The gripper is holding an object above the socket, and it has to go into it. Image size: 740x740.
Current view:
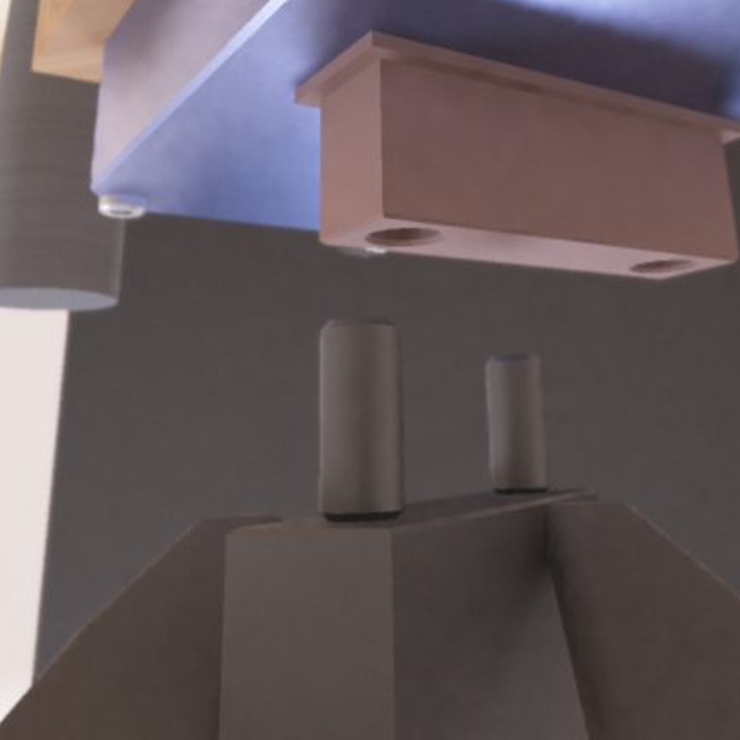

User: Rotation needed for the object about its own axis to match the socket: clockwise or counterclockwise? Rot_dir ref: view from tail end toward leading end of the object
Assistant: Counterclockwise
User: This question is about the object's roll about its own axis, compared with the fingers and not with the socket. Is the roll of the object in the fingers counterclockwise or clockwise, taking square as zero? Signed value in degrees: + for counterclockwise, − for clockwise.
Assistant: 25
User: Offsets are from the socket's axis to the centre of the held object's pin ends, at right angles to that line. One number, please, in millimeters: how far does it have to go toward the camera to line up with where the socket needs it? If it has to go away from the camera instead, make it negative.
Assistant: -8.7 mm
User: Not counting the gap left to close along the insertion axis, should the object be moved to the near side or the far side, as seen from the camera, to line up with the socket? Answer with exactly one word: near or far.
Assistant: far
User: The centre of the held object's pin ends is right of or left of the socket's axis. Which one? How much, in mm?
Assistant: 9.9 mm left
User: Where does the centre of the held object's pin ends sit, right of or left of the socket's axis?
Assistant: Left
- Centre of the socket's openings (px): x=546, y=253
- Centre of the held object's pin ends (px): x=450, y=342
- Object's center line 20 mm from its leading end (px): x=460, y=581
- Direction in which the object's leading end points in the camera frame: [-0.03, -0.94, 0.33]
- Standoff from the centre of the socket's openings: 9.7 mm
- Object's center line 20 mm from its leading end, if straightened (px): x=460, y=581
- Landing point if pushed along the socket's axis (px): x=446, y=240
